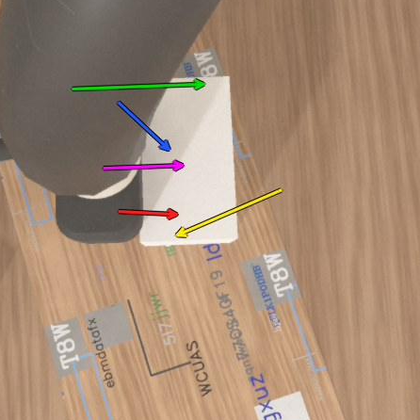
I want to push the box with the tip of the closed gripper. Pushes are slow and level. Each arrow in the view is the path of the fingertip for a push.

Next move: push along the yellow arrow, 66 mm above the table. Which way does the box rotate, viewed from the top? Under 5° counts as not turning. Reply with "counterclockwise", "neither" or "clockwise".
clockwise

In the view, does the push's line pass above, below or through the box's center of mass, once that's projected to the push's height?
Below it

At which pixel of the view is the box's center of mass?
[185, 165]

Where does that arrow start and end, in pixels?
From [280, 190] to [177, 235]
